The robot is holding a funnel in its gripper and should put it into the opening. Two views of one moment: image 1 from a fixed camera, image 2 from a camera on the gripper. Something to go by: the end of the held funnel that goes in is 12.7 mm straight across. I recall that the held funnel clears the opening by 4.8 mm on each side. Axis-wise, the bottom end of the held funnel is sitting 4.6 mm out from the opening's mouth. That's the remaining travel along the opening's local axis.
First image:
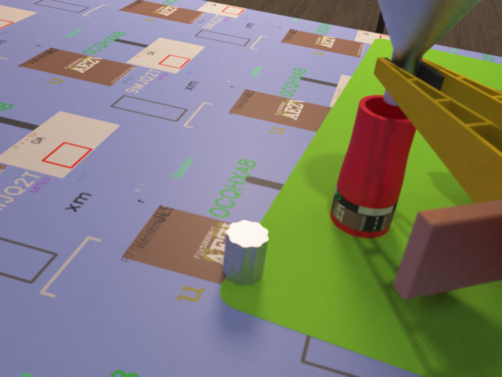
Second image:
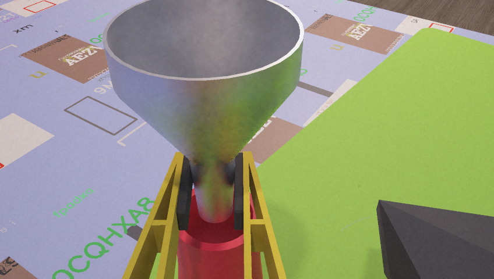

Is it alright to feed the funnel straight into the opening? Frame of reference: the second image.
Yes. It's lined up and straight, so push it straight in.
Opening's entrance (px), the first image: (389, 108)
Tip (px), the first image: (394, 101)
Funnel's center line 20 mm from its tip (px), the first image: (406, 57)
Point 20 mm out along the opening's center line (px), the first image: (401, 65)
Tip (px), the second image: (215, 209)
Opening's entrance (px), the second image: (216, 214)
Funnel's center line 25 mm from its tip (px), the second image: (211, 145)
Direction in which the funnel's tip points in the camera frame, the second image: [0.00, 0.77, 0.63]
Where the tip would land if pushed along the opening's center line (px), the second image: (216, 220)
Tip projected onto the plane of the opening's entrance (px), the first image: (392, 110)
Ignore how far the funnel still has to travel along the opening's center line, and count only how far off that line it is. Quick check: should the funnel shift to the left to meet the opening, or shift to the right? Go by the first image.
It should shift to the left.
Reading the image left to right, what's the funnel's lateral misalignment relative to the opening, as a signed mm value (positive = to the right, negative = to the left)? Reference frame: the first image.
+1.3 mm
